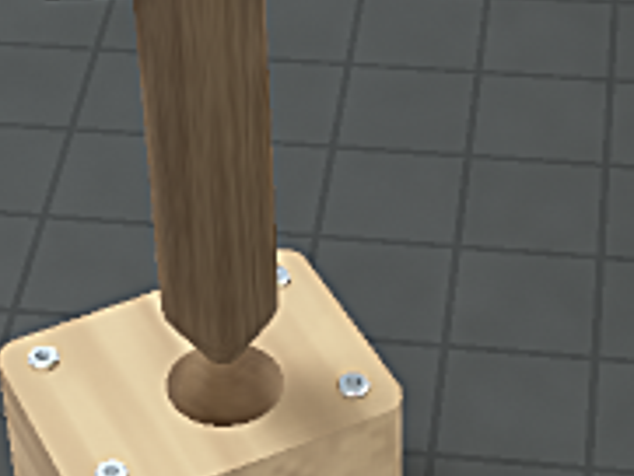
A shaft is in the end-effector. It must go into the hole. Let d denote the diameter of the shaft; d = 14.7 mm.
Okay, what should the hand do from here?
It's lined up and straight, so guide it straight in.
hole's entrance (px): (225, 383)
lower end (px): (223, 351)
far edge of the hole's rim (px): (222, 342)
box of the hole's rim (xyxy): [166, 342, 284, 426]
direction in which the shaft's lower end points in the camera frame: [0.08, 0.75, 0.66]
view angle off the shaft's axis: 45°
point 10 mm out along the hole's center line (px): (221, 327)
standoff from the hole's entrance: 5.9 mm
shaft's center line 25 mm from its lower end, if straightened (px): (214, 203)
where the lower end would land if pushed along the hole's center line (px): (225, 383)
